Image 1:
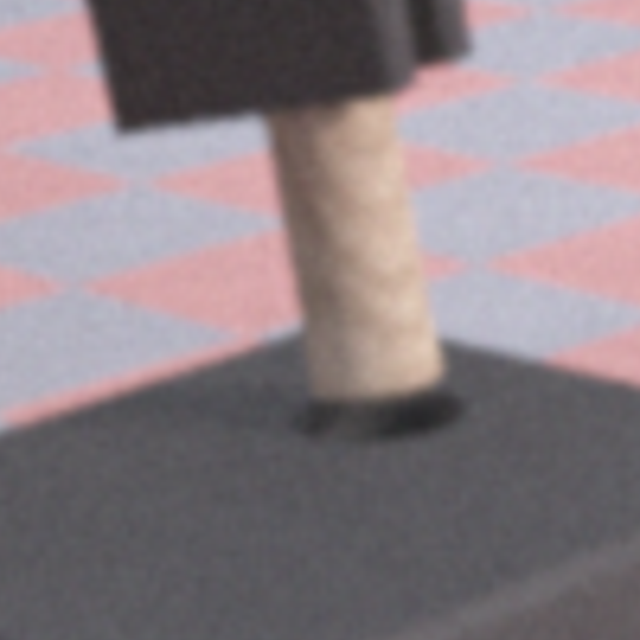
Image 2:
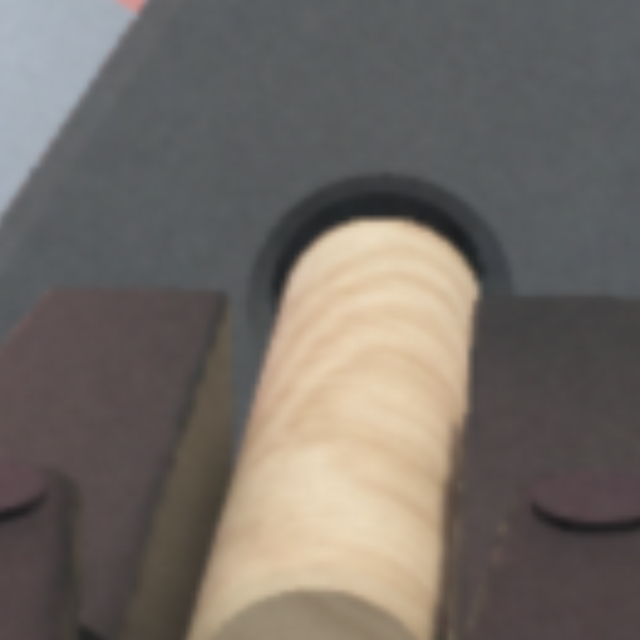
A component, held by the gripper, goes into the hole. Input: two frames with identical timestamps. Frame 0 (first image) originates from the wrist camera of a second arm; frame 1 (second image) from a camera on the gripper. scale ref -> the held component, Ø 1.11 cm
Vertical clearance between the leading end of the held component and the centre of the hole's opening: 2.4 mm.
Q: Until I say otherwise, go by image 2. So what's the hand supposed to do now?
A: Swing the component's tail end 6 degrees right and 6 degrees up in the image, pivoting on its tip. Then guide it straight in.
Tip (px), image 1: (378,388)
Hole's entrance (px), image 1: (379,414)
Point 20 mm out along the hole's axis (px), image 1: (357,190)
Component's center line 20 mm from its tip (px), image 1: (336,160)
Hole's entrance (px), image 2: (381,304)
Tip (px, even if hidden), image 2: (383,310)
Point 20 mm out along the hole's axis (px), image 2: (397,391)
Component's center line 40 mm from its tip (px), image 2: (328,625)
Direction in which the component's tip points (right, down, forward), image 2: [-0.03, -0.28, 0.96]
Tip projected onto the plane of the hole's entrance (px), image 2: (381,301)
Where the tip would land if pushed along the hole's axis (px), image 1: (381,414)
